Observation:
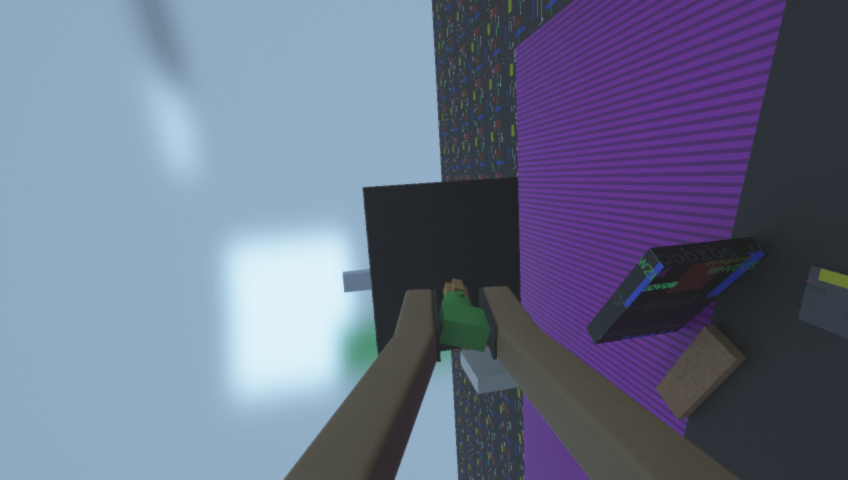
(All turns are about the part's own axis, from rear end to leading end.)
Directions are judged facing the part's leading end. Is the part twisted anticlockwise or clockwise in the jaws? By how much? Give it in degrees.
Anticlockwise, 15°
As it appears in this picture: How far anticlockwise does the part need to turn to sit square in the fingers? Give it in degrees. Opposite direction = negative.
15
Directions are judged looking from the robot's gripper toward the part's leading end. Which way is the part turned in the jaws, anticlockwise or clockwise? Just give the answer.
Clockwise
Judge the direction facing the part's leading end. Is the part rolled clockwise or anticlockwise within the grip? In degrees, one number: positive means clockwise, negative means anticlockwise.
-15
